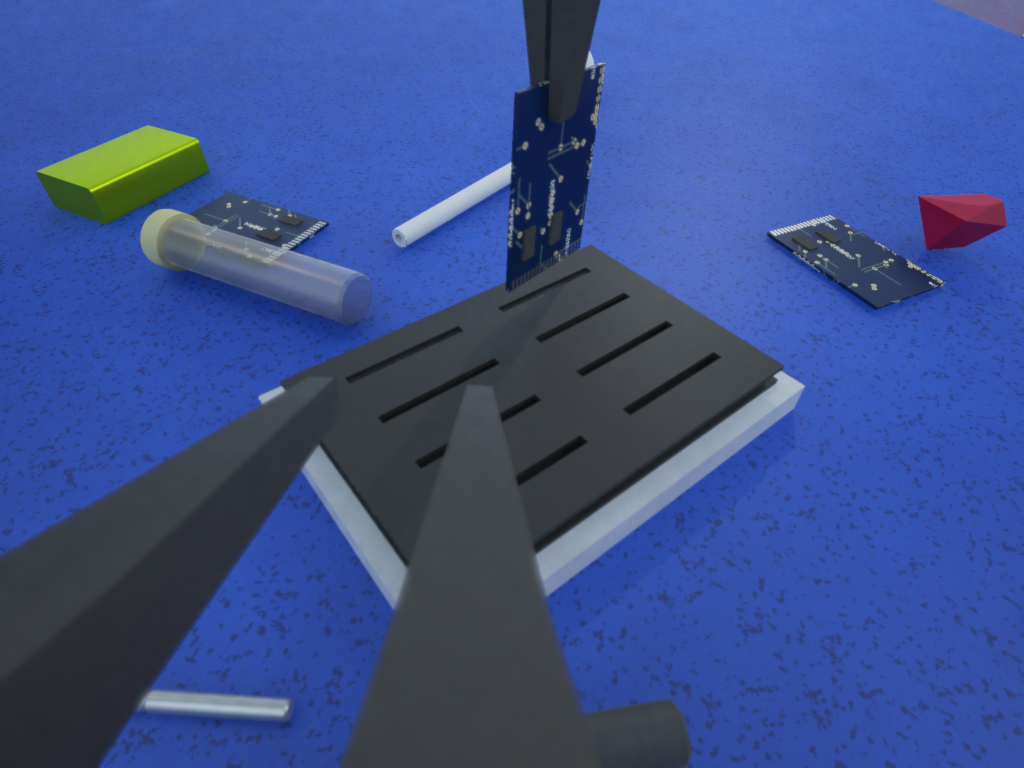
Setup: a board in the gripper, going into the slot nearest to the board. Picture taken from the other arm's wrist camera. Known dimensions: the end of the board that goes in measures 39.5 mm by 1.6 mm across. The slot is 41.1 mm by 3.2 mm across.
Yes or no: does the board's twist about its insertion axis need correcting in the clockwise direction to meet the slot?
Yes
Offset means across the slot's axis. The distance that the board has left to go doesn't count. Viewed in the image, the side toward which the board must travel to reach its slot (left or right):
Right
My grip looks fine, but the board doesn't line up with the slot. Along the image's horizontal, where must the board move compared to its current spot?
To the right of it.
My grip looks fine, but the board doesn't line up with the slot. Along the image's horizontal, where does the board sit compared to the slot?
To the left of it.
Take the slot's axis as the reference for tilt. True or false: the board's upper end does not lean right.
false
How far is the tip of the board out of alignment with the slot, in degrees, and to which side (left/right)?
2 degrees, left
